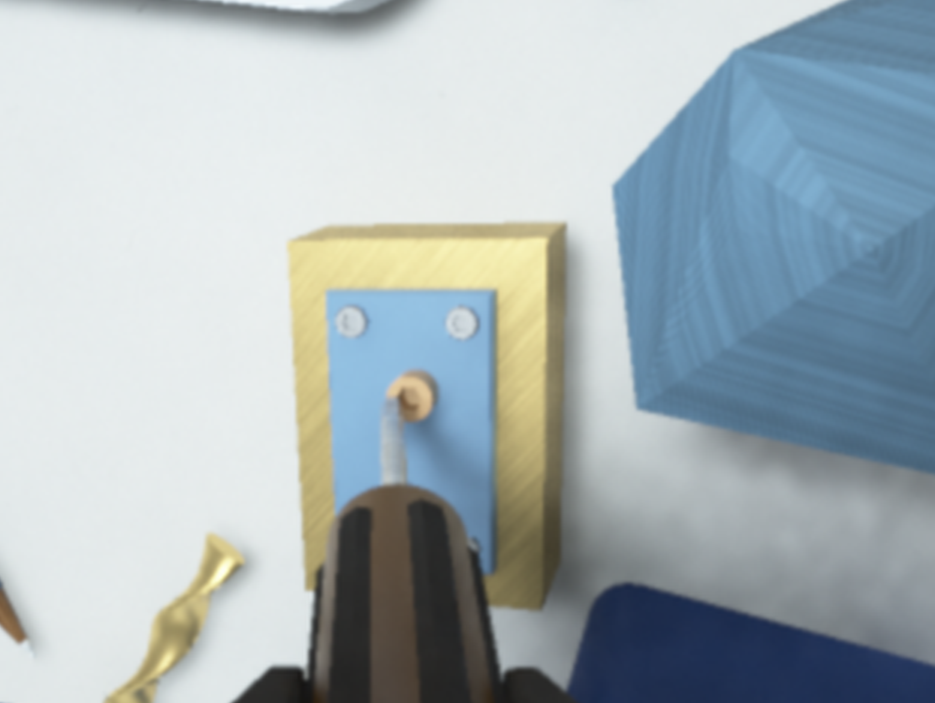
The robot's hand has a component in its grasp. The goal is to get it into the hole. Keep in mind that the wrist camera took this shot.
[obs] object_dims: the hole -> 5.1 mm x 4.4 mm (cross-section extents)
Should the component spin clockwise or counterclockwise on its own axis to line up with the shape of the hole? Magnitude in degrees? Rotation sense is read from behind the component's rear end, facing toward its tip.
Can't tell exactly from this view: somewhere between 26° clockwise and 6° counterclockwise. A closer look or another angle would help.

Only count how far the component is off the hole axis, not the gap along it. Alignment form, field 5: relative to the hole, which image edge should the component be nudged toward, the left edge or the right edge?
Right edge

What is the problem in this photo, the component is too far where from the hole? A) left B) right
A

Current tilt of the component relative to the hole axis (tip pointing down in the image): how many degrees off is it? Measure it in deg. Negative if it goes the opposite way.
-3
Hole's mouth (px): (409, 399)
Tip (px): (391, 406)
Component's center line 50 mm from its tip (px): (395, 513)
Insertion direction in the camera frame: [0.31, -0.31, 0.90]
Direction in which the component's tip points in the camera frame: [0.04, -0.38, 0.92]
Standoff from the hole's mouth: 1.8 mm
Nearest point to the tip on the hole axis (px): (406, 401)
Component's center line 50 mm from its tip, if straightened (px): (304, 489)
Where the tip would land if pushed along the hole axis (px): (393, 404)
